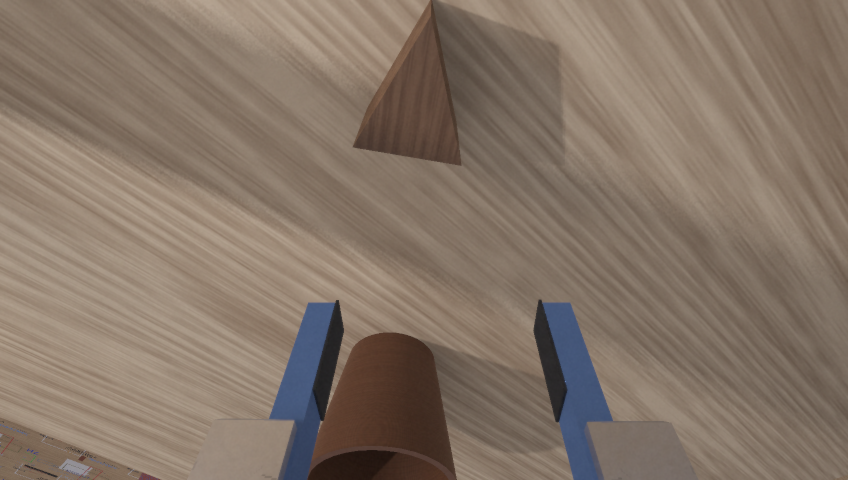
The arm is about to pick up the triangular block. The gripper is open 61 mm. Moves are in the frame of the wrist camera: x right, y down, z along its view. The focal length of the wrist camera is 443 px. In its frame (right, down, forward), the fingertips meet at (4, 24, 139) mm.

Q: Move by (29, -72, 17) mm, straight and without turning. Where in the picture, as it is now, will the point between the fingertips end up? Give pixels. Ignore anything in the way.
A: (518, 103)

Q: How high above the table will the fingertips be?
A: 33 mm

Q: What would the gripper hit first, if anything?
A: The triangular block

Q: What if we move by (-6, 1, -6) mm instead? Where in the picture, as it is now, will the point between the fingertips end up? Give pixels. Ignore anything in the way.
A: (420, 321)

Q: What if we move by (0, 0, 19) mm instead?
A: (437, 306)

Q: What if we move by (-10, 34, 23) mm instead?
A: (409, 397)

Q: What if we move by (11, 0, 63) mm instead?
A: (457, 291)
